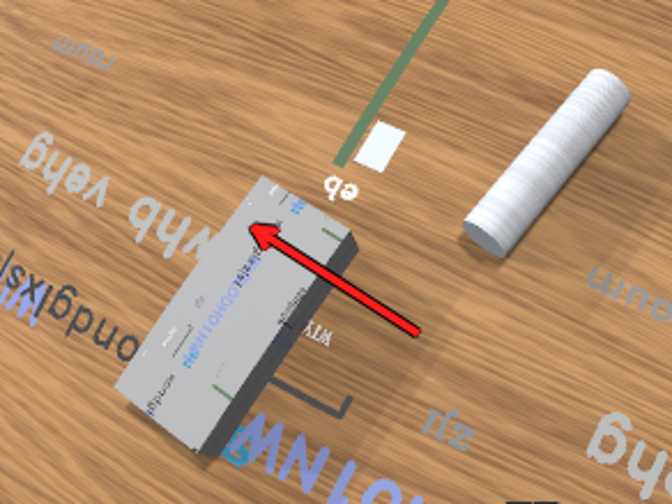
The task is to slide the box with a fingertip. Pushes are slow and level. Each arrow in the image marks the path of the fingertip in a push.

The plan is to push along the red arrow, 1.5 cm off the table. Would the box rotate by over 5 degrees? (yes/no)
yes
